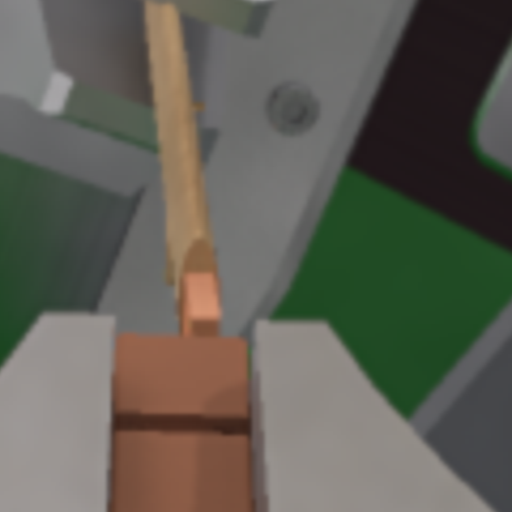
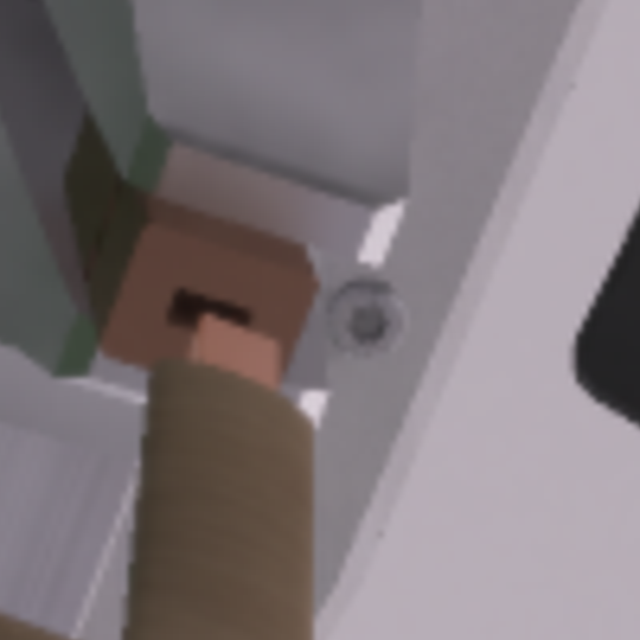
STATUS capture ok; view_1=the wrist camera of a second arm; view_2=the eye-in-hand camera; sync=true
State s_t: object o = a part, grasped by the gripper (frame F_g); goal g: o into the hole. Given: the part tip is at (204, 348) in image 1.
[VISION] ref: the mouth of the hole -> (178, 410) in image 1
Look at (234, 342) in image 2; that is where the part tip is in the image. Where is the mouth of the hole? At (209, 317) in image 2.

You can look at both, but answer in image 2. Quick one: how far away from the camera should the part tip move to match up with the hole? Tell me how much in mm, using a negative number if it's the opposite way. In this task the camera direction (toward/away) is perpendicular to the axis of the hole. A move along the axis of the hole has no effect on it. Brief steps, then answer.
Image 2: leading end at (234, 342), hole at (209, 317)
Image 1: leading end at (204, 348), hole at (178, 410)
Let g be the gap along the axis, d the offset away from image 2's camera, and s the offset to the right in image 2
s ≈ 0.8 mm
In image 2 it looks 1.4 mm out along the axis: 0.38 g + 0.93 d - 0.01 s = 1.4
In image 1 it looks 1.4 mm across the axis (right is positive): -0.78 d + 0.62 s = 1.4
Solving: g = 6.5 mm, d = -1.2 mm
=> 1.2
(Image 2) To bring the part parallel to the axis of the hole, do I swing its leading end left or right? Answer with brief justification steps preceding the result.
Leading end at (234, 342)
20 mm back along its center line: (225, 527)
If it were straight, that would be at (291, 531)
The difference has a component of 62.3 px left
At about 24.97 px/mm, that's 62.3 / 24.97 = 2.5 mm
Its rear end leans asin(2.5 / 20) = 7° that way, so its leading end points right
=> Left
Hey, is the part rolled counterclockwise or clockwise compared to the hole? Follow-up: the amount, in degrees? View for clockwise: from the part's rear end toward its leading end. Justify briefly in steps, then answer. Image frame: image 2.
Across its leading end, its midline runs from (196, 327) to (272, 357)
Matched to the hole, that would run from (196, 328) to (273, 356)
So it's rolled about 1° clockwise
=> Clockwise, 1 degree
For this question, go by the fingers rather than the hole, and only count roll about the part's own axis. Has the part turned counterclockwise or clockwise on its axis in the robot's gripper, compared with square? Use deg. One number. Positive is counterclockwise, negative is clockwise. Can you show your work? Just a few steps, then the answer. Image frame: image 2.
Across its leading end, its midline runs from (196, 327) to (272, 357)
Square in the fingers, that would run from (194, 341) to (275, 344)
So it's rolled about 20° clockwise
=> -20
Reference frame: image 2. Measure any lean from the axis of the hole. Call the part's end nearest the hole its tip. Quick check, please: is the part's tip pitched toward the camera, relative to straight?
No
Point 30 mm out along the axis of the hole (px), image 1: (178, 152)
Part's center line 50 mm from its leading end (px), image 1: (169, 75)
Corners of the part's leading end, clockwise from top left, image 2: (203, 311), (279, 341), (266, 373), (190, 343)
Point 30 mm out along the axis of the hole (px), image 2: (291, 600)
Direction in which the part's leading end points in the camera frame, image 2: [0.03, -0.57, 0.82]
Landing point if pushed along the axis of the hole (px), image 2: (218, 288)
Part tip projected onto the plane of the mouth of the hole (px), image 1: (205, 413)
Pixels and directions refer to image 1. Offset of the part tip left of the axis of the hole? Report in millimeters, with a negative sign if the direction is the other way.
-1.4
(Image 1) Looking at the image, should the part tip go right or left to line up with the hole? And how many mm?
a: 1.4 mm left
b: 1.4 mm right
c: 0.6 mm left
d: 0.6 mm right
a
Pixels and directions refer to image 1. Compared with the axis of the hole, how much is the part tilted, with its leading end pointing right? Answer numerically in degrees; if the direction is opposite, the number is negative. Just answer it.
2
